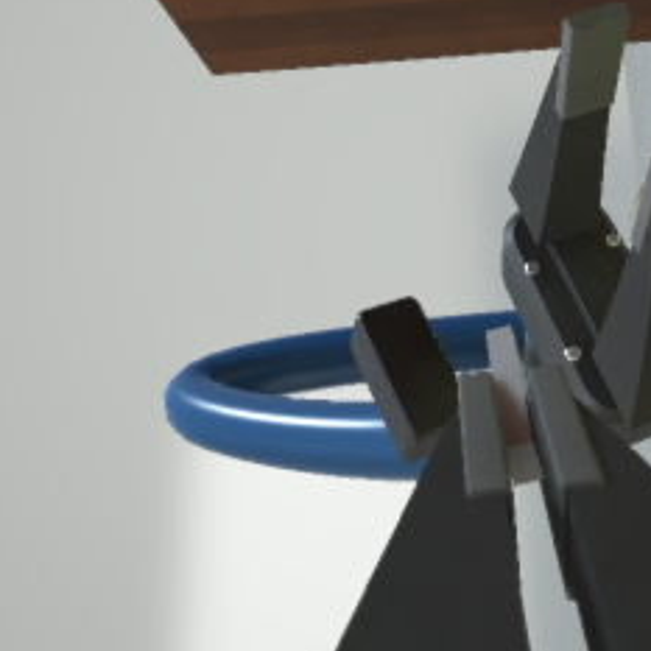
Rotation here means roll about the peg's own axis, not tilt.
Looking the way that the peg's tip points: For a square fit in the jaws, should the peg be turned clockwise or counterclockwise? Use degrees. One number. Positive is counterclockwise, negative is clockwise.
-11

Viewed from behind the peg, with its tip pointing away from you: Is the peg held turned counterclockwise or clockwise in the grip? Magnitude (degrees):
11° counterclockwise

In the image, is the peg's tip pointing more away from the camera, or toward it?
Away
